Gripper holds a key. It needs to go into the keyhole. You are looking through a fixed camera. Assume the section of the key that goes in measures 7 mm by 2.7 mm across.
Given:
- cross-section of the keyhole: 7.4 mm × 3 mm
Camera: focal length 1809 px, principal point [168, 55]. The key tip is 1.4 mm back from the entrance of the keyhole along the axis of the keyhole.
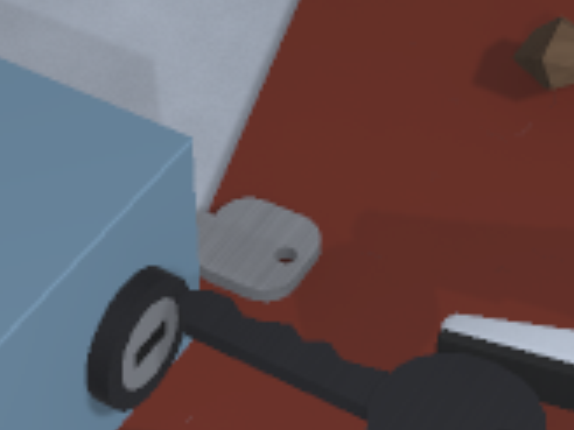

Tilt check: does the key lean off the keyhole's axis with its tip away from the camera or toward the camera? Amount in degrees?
0°

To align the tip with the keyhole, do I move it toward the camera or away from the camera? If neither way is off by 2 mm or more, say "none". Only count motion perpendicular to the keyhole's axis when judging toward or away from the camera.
none

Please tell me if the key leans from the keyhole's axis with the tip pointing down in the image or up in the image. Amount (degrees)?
0°

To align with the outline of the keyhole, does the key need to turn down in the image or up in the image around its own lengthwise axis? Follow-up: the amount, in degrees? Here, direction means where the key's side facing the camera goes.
Can't tell exactly from this view: probably between 5° up and 26° down. A closer look or another angle would help.

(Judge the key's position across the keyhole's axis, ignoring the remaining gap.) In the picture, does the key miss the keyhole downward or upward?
It misses upward in the picture.
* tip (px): [181, 302]
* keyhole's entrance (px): [150, 343]
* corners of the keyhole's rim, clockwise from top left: [165, 318], [166, 333], [134, 369], [133, 354]
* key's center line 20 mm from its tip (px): [313, 364]
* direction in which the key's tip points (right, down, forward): [-0.83, -0.33, 0.45]
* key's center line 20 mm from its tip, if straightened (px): [313, 364]
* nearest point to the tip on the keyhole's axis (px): [159, 348]
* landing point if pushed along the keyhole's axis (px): [171, 298]
